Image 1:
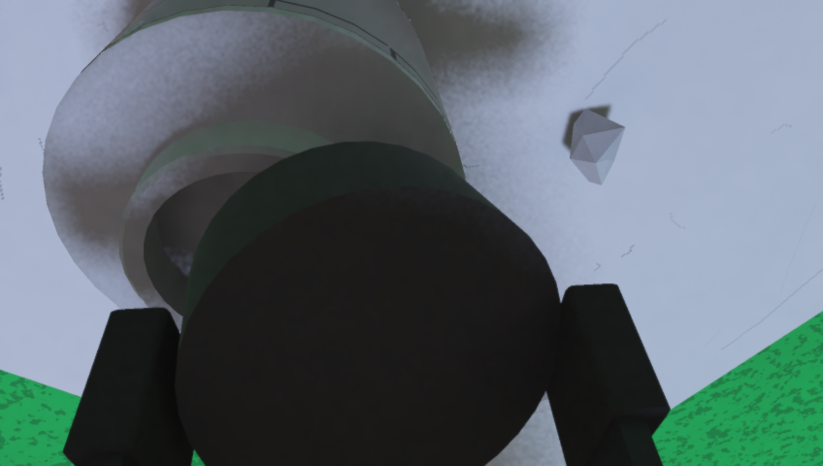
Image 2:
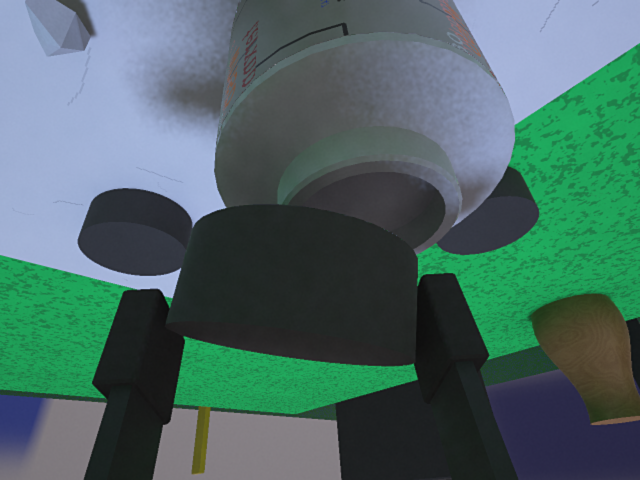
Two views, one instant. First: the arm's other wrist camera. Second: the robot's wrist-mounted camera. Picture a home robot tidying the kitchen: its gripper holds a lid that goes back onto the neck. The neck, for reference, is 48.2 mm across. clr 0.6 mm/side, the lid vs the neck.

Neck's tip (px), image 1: (259, 265)
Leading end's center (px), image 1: (355, 295)
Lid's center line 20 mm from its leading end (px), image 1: (382, 364)
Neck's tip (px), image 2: (369, 225)
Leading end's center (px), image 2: (304, 256)
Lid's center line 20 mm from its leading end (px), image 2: (292, 339)
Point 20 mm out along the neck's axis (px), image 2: (380, 293)
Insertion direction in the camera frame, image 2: [-0.06, -0.83, 0.56]
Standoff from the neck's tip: 9.3 mm
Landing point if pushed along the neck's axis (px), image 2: (303, 226)
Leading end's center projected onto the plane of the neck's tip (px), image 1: (354, 261)
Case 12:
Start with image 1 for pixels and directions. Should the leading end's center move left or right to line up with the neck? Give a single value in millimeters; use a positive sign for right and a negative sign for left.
-17.2
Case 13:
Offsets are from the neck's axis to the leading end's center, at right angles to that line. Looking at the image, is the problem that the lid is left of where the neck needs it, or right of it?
It's right of it.
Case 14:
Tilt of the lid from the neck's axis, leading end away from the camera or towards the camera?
Away
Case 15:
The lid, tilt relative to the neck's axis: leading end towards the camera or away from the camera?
Away
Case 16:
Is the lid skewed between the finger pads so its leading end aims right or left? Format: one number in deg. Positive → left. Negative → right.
11
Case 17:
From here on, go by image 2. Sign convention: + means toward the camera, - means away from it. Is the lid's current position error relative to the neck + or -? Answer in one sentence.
The error is +.
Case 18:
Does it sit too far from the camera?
No.
